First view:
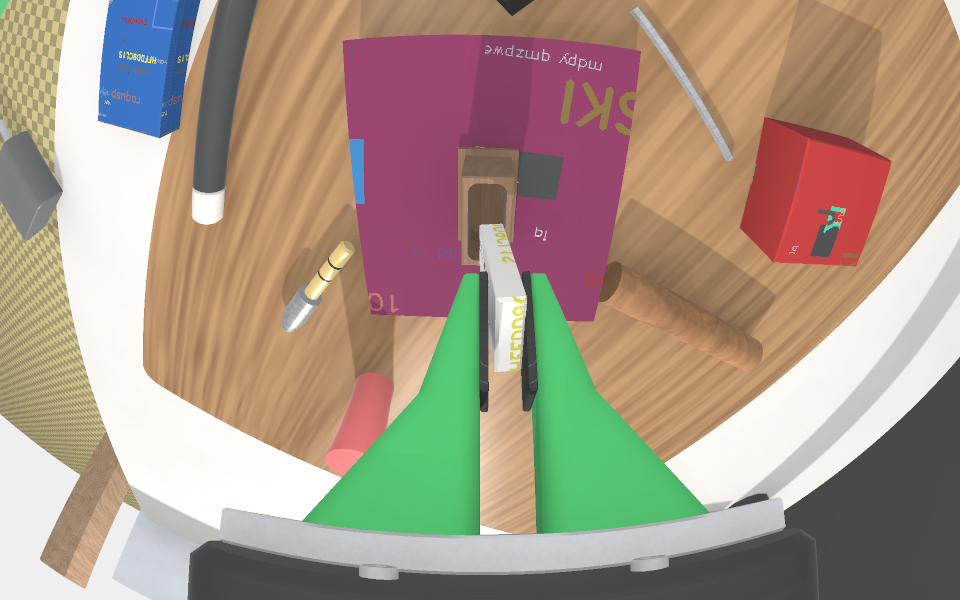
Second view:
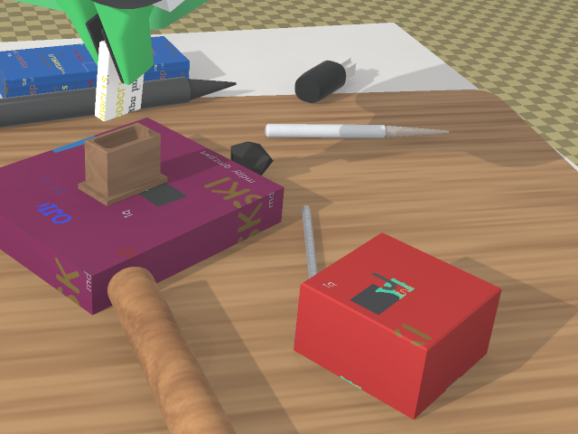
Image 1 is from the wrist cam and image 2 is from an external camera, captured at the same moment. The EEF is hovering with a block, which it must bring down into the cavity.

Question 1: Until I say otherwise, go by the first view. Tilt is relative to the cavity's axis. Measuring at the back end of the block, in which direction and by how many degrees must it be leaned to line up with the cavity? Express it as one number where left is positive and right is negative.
+7°

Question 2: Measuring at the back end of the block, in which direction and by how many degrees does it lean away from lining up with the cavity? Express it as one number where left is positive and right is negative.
-7°

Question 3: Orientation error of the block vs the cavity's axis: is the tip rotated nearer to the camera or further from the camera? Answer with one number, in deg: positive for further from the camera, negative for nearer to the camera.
0

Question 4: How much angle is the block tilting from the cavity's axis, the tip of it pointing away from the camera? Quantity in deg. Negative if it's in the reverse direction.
0

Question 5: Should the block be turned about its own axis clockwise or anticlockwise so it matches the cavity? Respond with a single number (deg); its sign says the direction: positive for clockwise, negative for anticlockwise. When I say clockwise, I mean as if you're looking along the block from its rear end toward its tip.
2

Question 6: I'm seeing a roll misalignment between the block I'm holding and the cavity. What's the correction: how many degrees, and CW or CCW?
2° CW

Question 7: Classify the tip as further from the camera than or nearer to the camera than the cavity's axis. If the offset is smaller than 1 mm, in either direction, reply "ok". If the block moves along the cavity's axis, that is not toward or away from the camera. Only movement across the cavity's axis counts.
Further

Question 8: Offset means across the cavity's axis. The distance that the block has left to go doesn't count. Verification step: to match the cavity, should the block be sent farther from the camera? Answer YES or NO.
NO
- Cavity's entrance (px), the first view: (486, 223)
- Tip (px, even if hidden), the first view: (490, 256)
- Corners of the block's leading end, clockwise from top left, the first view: (481, 225), (500, 224), (499, 285), (481, 286)
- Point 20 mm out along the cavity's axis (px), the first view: (485, 264)
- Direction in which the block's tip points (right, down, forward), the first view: [-0.10, -0.58, 0.81]
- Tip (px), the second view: (117, 113)
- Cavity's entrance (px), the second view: (123, 136)
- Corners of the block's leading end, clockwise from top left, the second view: (96, 116), (131, 104), (138, 109), (104, 122)
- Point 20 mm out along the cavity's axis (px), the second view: (122, 86)
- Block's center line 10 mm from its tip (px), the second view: (119, 88)
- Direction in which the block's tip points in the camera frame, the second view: [-0.17, 0.81, 0.56]
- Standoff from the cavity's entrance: 11.0 mm
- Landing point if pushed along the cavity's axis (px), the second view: (118, 140)
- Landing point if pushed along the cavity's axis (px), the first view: (490, 235)
